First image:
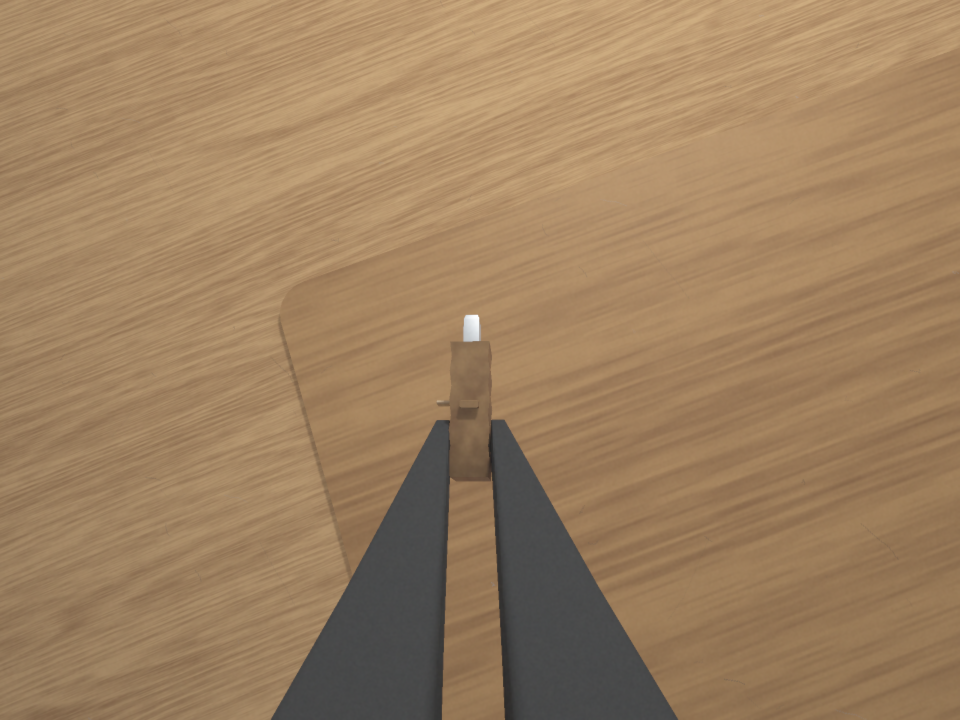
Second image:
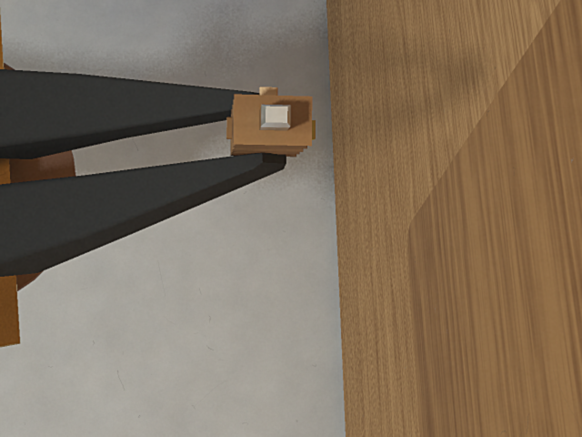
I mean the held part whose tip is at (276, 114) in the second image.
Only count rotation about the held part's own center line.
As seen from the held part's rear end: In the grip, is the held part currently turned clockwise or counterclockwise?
counterclockwise
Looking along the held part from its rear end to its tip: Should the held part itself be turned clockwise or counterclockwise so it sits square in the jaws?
clockwise
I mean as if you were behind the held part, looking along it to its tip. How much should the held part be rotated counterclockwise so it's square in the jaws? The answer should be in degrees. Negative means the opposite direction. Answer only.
-4
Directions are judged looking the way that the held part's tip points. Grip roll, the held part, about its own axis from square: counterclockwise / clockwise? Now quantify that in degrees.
4° counterclockwise
